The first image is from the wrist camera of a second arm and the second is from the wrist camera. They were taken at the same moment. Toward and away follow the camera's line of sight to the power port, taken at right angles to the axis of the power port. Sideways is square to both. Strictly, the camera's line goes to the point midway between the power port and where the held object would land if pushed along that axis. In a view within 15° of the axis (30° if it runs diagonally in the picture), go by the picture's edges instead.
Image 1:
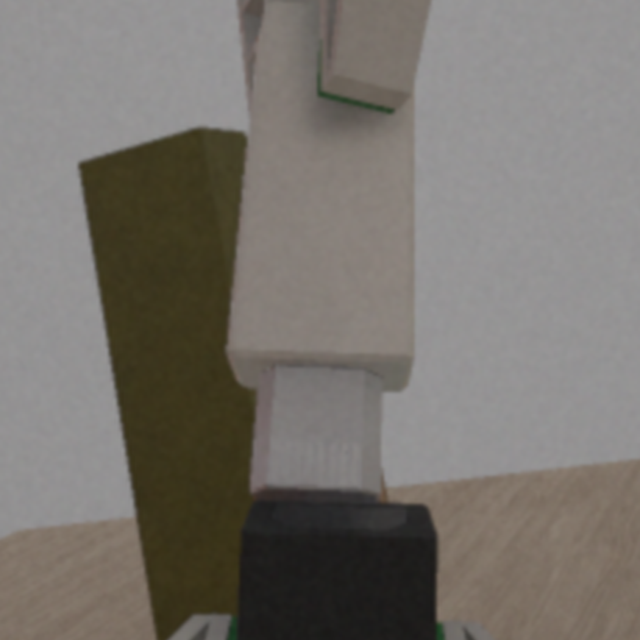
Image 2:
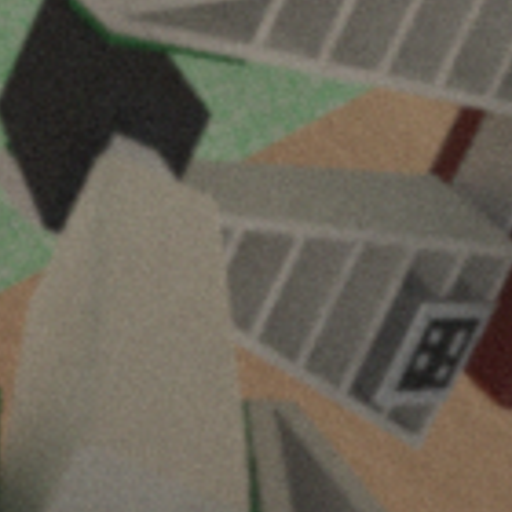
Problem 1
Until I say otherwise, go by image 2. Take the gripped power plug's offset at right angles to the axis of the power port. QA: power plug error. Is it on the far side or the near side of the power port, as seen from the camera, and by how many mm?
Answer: Far side, 1.6 mm
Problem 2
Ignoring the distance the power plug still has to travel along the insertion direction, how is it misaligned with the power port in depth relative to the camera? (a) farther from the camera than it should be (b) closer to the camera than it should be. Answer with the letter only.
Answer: a
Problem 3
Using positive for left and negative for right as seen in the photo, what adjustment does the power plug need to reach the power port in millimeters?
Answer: -1.7 mm
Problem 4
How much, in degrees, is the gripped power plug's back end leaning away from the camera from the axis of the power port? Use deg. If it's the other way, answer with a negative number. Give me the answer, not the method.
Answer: -16.3
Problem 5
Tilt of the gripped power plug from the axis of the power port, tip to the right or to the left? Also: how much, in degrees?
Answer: Right, 12.9°
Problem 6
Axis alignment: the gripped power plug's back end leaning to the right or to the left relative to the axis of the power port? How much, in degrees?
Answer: Left, 12.9°
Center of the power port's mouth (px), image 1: (340, 517)
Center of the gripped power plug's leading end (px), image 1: (315, 495)
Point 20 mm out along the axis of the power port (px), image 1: (346, 298)
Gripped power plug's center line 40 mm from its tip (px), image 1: (333, 122)
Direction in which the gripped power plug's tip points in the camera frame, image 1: [-0.03, 0.87, -0.48]
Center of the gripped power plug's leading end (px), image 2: (124, 199)
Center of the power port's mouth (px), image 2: (127, 169)
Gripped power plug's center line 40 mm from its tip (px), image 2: (114, 461)
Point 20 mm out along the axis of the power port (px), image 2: (197, 295)
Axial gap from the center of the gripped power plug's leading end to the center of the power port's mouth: 1.8 mm
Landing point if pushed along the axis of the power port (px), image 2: (119, 189)
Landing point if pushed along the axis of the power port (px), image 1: (314, 516)
